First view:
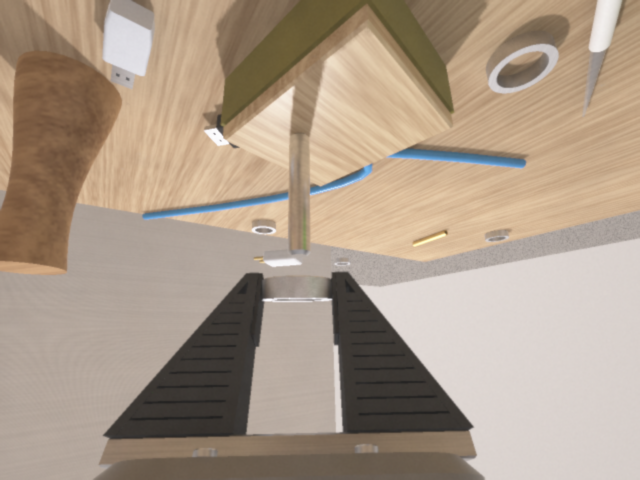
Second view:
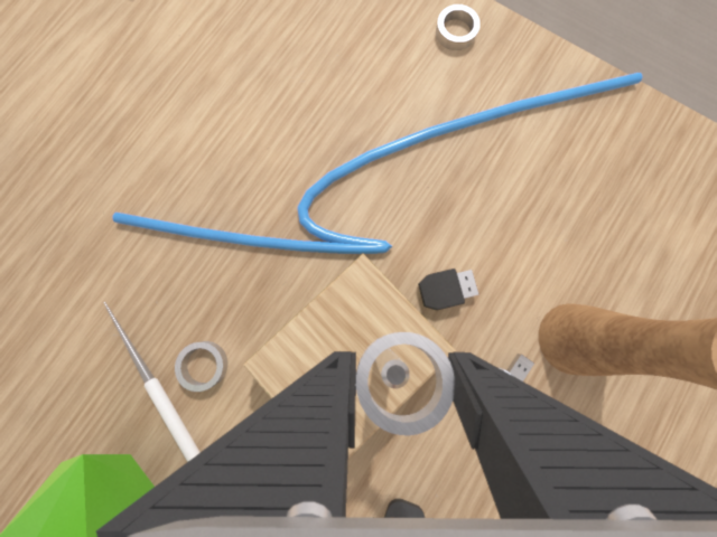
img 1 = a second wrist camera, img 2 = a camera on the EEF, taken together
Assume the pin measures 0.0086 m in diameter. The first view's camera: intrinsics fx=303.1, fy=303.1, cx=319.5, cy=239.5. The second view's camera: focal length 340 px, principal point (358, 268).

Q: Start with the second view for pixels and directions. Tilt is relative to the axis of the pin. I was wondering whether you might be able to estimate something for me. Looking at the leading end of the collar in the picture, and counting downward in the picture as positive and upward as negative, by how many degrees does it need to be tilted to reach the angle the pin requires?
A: -3°
